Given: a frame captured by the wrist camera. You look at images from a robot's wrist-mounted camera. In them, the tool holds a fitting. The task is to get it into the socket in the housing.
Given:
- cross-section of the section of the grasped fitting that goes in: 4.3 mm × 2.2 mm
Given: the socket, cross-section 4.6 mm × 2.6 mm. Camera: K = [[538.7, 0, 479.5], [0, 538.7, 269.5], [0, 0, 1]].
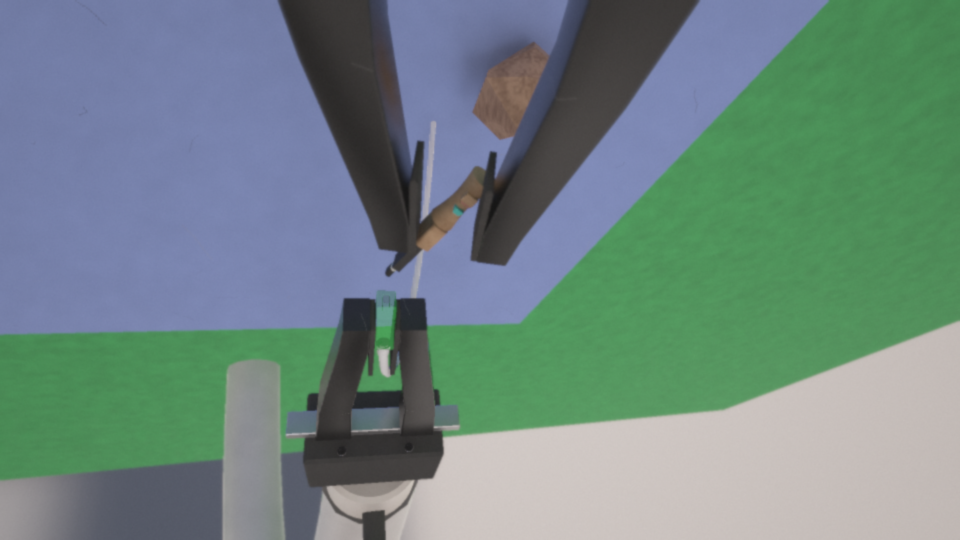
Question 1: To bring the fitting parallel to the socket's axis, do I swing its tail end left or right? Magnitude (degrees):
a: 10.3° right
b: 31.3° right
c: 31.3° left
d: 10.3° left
c

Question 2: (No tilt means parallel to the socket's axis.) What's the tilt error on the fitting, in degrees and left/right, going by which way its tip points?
31.3° left

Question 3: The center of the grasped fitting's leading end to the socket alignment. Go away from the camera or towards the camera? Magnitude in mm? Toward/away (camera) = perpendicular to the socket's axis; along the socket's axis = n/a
Away, 0.1 mm

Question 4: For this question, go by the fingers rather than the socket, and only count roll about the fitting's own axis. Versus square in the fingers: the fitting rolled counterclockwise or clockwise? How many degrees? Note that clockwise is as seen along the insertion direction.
Hard to tell from this view: somewhere between 20.0° clockwise and 8.0° counterclockwise. A closer look or another angle would help.

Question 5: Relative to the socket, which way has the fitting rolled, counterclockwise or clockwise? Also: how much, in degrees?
Hard to tell from this view: somewhere between 17.0° clockwise and 12.0° counterclockwise. I'd look again from closer, or from another side.

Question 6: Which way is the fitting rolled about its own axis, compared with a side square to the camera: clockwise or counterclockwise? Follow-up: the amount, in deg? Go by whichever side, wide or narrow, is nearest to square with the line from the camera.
Hard to tell from this view: probably between 15.0° counterclockwise and 44.0° counterclockwise. A closer look or another angle would help.

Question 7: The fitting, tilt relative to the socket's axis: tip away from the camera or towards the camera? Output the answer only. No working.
Away

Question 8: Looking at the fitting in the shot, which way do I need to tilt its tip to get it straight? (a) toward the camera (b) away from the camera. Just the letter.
a

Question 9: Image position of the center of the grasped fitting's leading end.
(388, 272)

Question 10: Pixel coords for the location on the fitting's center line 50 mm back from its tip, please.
(483, 178)

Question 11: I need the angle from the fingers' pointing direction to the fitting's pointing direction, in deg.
38.1°

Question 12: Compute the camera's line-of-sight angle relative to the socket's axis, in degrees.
45.8°

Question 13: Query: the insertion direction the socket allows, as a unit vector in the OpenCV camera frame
[-0.16, 0.75, 0.64]

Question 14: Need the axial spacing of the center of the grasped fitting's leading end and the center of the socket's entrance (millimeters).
12.5 mm

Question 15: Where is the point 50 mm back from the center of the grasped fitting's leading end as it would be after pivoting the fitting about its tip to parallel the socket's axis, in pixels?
(396, 140)

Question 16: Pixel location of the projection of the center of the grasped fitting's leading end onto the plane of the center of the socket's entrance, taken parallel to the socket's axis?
(386, 298)
